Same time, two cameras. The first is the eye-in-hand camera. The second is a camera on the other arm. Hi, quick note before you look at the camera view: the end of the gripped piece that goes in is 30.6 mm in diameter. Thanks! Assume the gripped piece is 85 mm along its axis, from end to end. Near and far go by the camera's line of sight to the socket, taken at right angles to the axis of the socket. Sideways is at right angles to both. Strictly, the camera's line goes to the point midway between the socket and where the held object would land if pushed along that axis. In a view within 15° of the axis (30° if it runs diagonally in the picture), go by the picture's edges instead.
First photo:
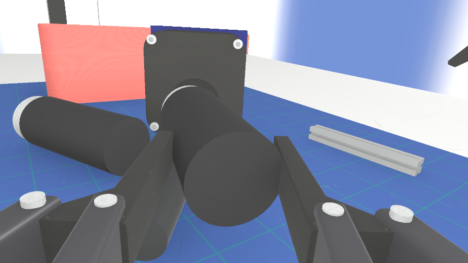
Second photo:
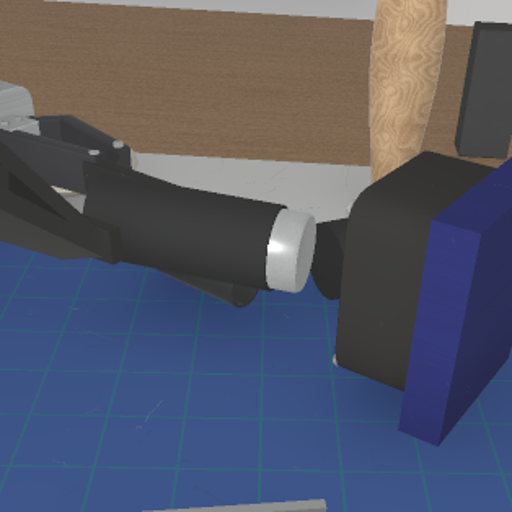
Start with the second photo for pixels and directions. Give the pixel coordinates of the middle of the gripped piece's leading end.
(306, 254)
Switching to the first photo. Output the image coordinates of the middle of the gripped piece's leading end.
(188, 112)
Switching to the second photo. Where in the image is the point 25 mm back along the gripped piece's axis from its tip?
(244, 242)
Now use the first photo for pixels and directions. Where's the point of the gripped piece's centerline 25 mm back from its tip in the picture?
(197, 125)
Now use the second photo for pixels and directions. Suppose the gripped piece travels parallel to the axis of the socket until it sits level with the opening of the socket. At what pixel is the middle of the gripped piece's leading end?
(381, 279)
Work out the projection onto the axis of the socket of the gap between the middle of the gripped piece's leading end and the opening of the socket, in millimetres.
33
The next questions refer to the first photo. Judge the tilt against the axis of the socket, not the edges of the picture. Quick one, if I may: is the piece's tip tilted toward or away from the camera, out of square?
Away
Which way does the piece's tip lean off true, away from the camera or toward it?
Away
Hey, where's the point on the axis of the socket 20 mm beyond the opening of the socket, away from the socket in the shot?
(191, 111)
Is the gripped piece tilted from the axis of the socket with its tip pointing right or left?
left
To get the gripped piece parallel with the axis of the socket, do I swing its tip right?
yes
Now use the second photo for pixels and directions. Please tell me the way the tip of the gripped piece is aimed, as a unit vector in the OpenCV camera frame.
[0.96, 0.22, -0.17]
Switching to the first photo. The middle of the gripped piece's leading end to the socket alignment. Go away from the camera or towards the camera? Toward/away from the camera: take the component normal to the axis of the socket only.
away
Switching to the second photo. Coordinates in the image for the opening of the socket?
(380, 287)
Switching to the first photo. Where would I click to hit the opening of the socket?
(194, 103)
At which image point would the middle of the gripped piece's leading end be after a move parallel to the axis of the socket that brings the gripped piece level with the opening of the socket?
(194, 98)
